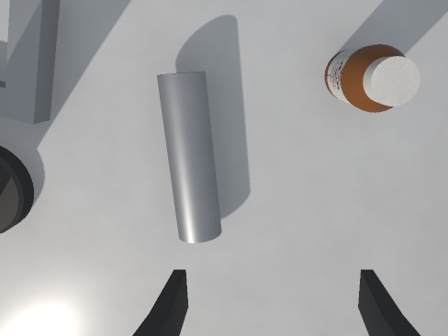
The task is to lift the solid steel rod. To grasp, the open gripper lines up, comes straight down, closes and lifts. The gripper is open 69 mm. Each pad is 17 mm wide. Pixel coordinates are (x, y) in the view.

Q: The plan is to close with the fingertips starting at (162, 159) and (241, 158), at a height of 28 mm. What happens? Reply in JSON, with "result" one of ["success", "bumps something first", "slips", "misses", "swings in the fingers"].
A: {"result": "slips"}
